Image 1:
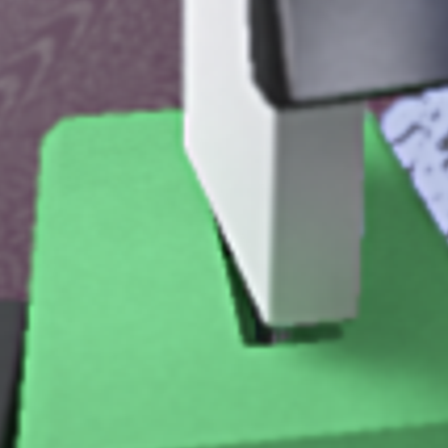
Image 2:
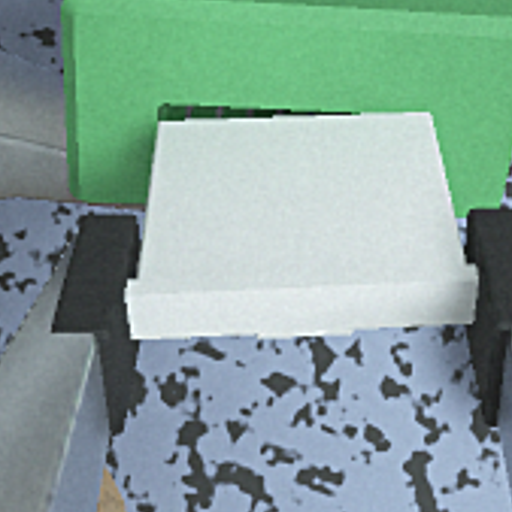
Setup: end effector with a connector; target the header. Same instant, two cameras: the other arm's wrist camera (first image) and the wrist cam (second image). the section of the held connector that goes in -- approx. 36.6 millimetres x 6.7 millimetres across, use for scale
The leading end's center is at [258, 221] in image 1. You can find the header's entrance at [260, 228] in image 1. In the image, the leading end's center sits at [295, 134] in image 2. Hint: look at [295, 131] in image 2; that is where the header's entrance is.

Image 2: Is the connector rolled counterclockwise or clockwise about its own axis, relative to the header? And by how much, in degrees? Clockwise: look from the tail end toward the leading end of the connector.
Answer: Counterclockwise, 4.9 degrees

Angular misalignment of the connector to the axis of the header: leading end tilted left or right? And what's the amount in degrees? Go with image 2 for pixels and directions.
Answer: Left, 1.3 degrees
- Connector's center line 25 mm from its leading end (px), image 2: [303, 281]
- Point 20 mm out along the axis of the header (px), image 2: [297, 237]
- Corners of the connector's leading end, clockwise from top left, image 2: [157, 119], [430, 110], [427, 148], [161, 158]

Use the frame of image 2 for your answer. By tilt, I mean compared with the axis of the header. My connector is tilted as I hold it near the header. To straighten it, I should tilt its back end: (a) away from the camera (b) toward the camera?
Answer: b

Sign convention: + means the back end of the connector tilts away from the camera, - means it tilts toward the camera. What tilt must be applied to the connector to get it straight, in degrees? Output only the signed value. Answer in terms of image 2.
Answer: -3.0
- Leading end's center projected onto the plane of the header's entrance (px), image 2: [295, 131]
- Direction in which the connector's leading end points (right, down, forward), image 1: [-0.02, 0.98, 0.21]
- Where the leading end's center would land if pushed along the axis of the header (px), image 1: [258, 229]
